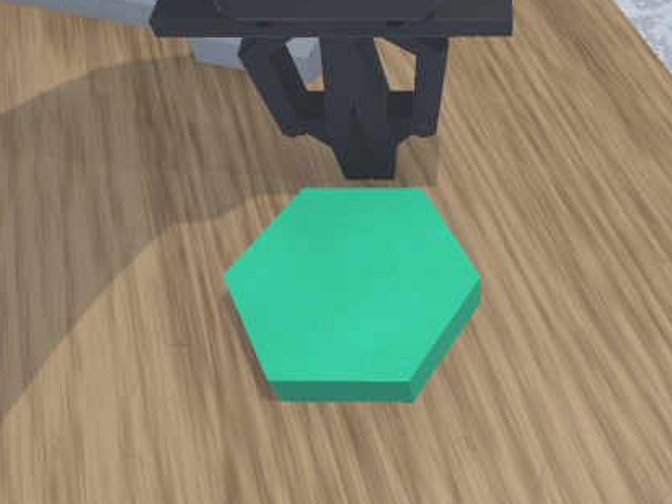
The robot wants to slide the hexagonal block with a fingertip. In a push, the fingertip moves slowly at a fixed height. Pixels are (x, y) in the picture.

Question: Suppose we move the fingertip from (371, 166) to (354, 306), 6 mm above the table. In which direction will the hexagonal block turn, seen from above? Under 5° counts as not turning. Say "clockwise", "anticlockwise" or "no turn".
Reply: no turn
